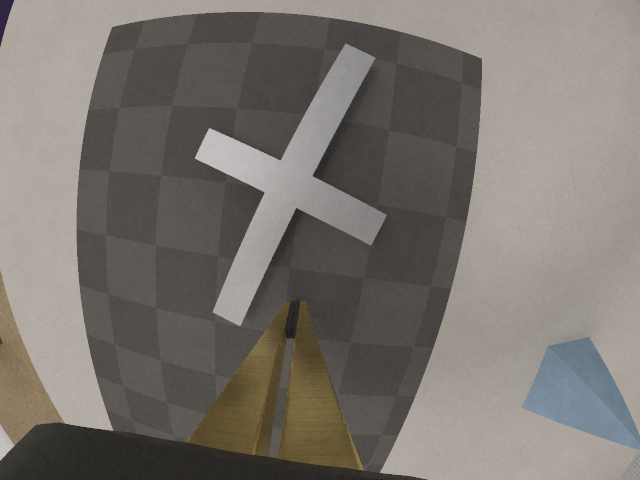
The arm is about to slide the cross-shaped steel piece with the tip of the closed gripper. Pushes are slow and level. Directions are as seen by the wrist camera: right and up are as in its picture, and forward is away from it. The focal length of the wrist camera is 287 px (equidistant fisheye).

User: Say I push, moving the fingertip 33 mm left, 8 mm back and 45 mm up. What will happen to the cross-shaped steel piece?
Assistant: It slides, and turns clockwise by about 30° (seen from above).

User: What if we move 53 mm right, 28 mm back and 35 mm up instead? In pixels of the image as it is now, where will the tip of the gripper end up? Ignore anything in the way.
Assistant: (426, 229)
